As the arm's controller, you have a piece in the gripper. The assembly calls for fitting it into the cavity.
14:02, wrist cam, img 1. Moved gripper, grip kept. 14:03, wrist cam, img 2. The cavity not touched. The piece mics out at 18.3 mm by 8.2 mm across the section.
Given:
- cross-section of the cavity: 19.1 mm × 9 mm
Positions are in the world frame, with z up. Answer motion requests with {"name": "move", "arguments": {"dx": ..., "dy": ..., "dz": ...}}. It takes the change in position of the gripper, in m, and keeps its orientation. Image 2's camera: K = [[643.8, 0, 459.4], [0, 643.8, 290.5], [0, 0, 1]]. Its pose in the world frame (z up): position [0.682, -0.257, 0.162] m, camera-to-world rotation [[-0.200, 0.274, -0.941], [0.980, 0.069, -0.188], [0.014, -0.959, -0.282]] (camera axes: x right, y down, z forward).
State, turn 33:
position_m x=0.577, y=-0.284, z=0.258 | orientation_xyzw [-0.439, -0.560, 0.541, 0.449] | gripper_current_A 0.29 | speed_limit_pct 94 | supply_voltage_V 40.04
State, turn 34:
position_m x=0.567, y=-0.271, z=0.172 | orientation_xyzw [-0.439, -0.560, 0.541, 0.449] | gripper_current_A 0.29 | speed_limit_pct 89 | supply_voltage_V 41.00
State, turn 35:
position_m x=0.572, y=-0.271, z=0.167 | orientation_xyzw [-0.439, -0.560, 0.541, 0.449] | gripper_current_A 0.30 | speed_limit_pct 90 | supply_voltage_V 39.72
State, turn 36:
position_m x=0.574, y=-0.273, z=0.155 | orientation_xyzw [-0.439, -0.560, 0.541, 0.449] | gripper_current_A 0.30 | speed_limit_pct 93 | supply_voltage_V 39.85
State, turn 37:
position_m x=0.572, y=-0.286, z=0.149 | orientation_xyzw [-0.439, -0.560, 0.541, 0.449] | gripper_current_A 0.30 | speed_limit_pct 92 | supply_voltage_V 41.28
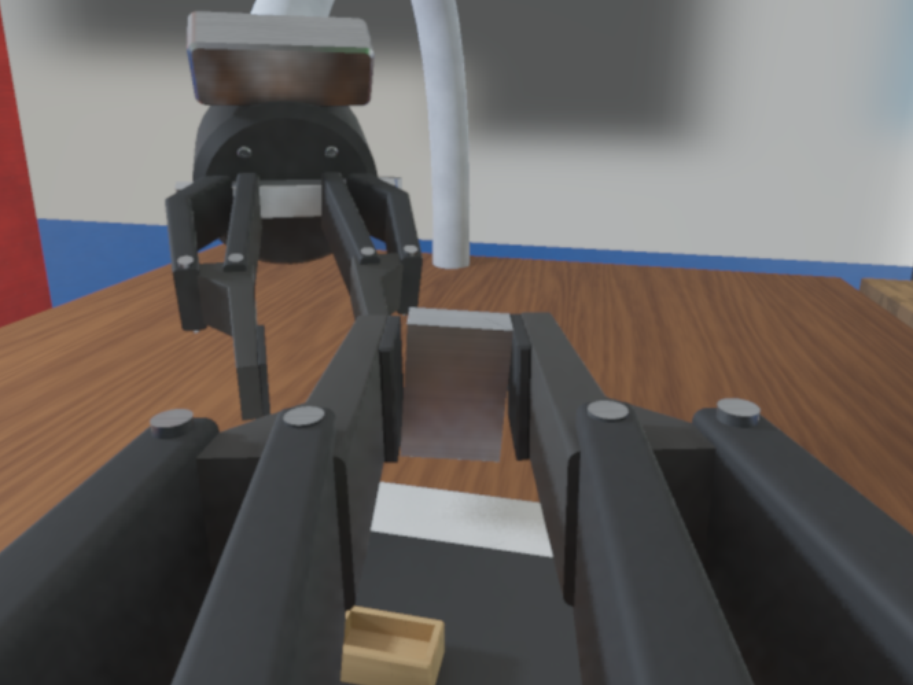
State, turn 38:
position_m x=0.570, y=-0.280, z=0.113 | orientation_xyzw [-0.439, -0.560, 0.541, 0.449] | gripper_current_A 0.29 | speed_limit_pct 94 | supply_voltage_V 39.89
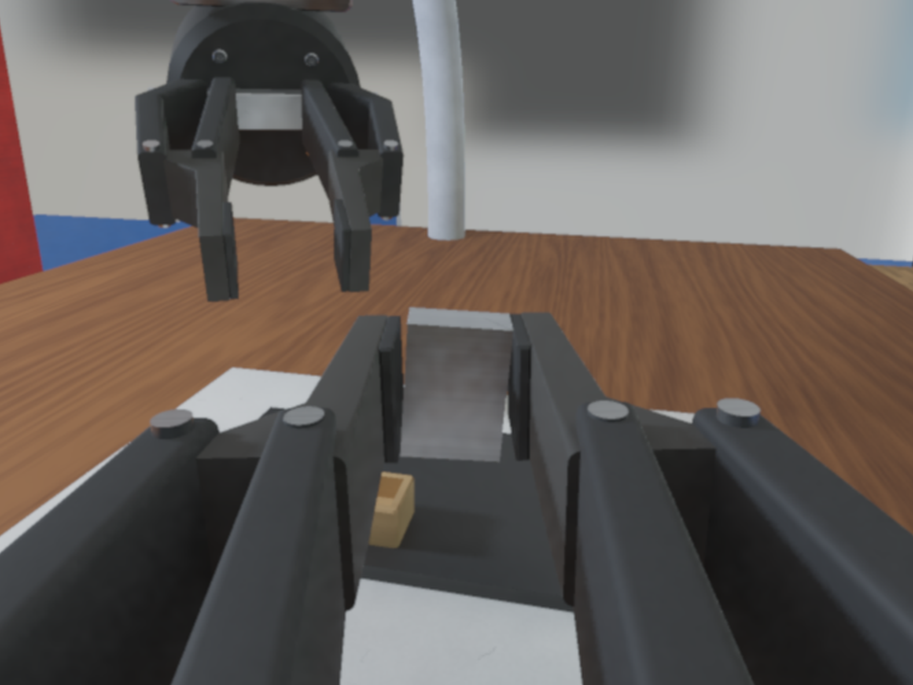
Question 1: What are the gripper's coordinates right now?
x=0.570, y=-0.280, z=0.113

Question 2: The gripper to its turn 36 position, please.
{"name": "move", "arguments": {"dx": 0.004, "dy": 0.007, "dz": 0.042}}

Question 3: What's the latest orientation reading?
[-0.439, -0.560, 0.541, 0.449]

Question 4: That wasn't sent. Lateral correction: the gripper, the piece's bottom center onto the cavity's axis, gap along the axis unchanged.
{"name": "move", "arguments": {"dx": 0.005, "dy": -0.019, "dz": 0.000}}
